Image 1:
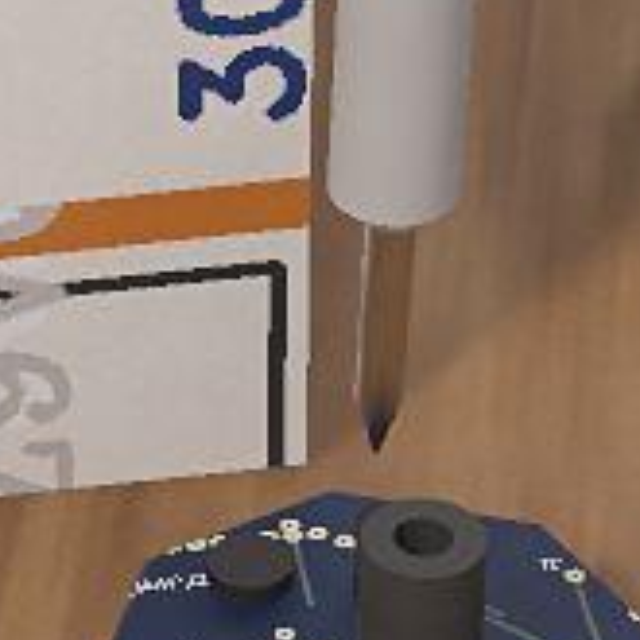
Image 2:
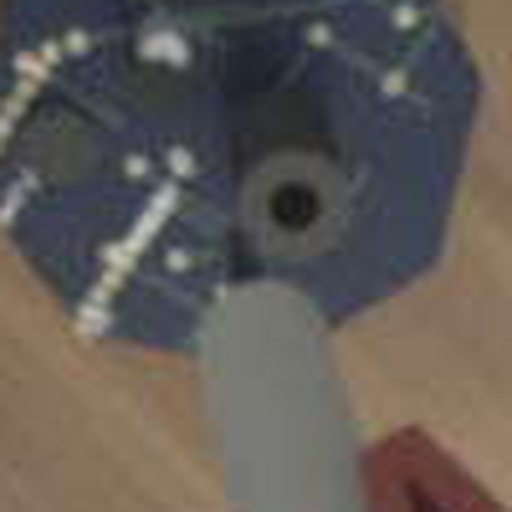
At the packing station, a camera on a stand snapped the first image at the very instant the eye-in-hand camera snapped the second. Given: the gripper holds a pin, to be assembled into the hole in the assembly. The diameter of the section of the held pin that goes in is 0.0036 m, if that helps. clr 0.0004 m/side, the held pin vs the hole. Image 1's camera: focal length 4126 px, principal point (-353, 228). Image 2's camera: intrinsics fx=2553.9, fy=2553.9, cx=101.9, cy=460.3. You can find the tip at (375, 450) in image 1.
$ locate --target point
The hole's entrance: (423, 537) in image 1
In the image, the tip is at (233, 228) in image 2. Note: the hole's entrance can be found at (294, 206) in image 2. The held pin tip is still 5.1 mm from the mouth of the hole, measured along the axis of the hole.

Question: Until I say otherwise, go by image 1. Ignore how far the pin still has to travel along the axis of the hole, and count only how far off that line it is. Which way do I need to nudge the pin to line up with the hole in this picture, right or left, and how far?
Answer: Right, 4 mm

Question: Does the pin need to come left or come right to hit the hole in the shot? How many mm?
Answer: Right, 4 mm

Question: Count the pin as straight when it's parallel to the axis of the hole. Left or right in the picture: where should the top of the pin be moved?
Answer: Left

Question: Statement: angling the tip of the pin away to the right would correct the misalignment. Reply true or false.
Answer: true

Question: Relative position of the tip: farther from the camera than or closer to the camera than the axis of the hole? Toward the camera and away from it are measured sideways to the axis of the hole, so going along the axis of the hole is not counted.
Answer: farther
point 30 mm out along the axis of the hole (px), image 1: (434, 213)
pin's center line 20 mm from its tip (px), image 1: (389, 237)
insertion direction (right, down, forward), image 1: [0.08, 0.81, 0.58]
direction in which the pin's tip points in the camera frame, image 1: [0.05, 0.81, 0.59]
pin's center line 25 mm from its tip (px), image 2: (263, 344)
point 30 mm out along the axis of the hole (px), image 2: (328, 350)
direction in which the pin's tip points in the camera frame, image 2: [-0.04, -0.42, 0.91]
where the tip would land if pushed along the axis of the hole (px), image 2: (229, 206)
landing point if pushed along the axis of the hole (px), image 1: (374, 503)
